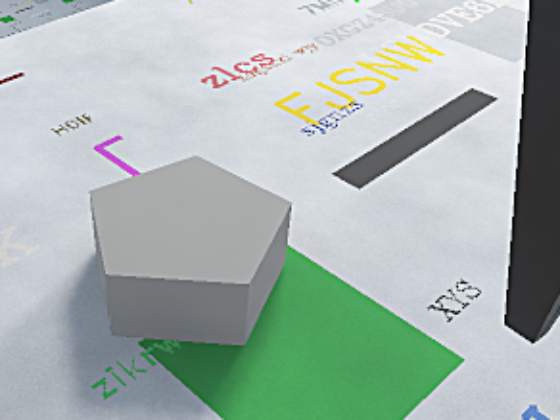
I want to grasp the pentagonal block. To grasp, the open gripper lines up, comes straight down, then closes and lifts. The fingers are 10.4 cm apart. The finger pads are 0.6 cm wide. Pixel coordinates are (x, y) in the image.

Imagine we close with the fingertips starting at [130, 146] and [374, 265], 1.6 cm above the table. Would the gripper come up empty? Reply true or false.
false
